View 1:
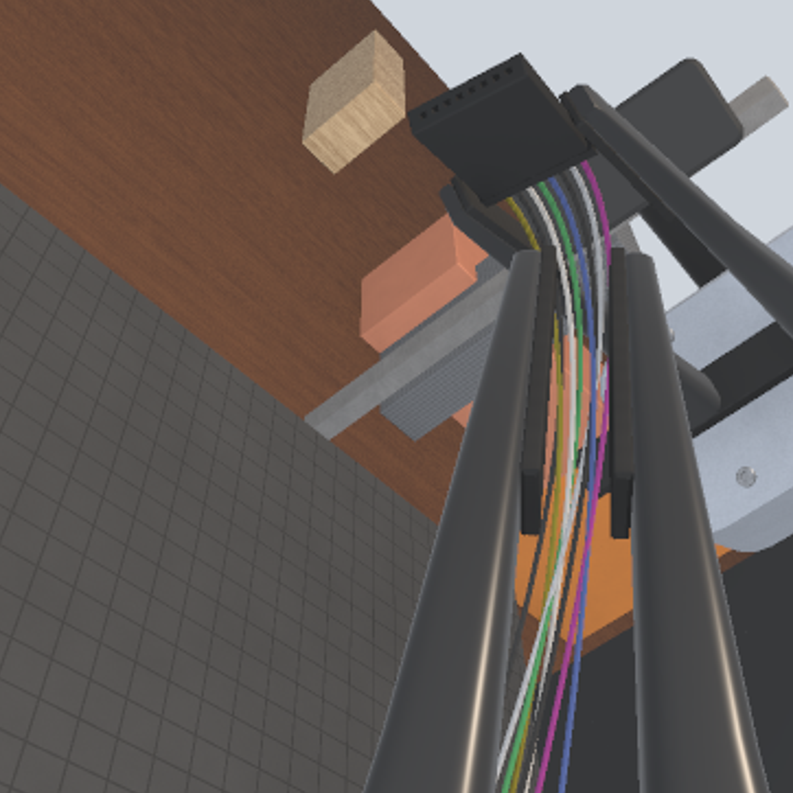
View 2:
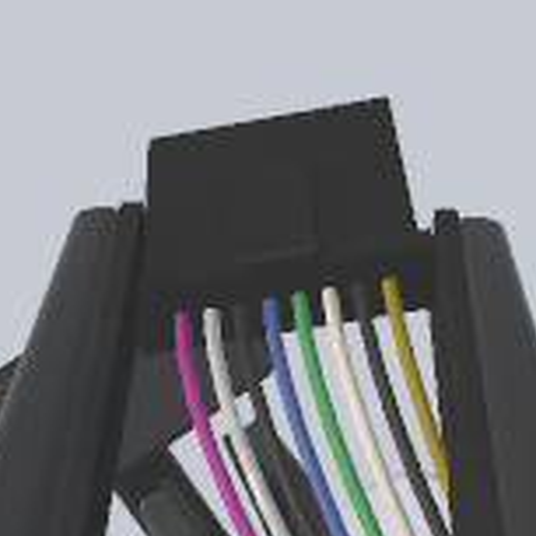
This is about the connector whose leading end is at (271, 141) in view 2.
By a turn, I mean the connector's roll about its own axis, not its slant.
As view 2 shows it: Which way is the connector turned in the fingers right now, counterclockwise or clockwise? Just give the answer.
Counterclockwise
